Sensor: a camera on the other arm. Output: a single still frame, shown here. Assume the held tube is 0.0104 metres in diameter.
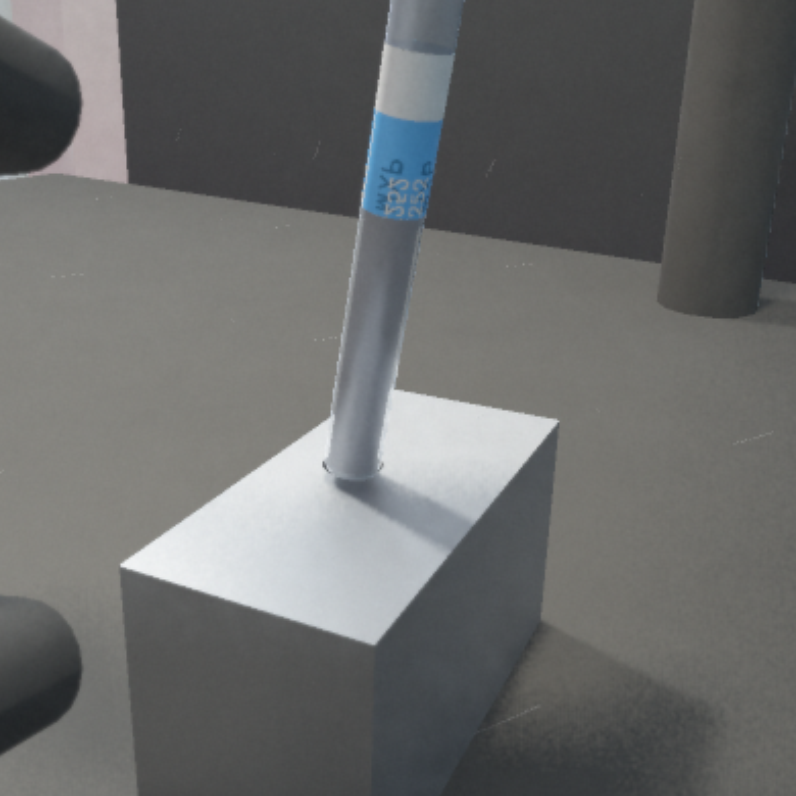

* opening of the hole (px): (352, 464)
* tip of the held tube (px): (351, 466)
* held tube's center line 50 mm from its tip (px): (394, 205)
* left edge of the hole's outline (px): (322, 463)
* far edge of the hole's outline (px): (352, 451)
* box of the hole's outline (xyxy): [322, 451, 383, 477]
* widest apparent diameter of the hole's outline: 61 px
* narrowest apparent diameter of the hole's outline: 26 px
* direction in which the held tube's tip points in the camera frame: [-0.14, 0.87, 0.48]
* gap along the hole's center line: 2 mm
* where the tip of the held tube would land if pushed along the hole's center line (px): (351, 476)
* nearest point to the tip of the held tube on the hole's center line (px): (352, 454)
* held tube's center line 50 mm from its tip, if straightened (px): (355, 191)
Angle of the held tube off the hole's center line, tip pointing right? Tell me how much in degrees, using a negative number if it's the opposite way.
-7.1
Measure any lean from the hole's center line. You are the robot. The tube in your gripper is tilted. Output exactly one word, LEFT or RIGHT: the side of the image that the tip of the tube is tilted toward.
LEFT
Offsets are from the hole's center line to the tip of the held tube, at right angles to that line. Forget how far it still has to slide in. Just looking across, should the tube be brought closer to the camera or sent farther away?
farther away
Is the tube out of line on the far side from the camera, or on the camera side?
On the camera side, 5 mm.
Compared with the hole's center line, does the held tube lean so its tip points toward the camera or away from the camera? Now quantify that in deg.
away, 8.5 deg
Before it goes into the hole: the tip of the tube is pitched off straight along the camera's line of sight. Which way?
Away from the lens
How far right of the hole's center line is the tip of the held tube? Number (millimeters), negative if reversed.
0
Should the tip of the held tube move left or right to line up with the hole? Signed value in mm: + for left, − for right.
0
